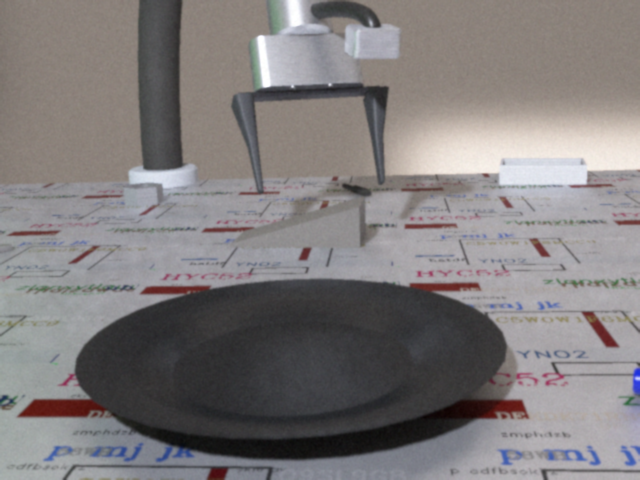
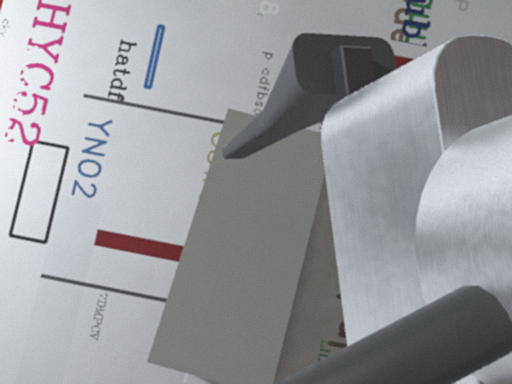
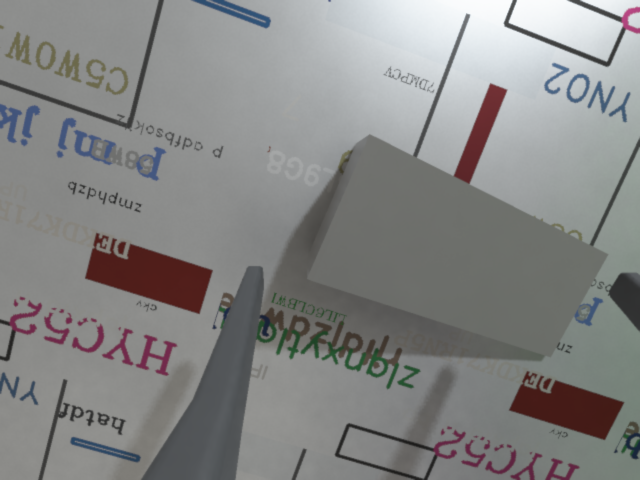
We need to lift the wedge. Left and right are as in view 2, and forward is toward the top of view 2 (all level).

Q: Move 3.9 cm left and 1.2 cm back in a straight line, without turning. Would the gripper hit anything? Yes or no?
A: No
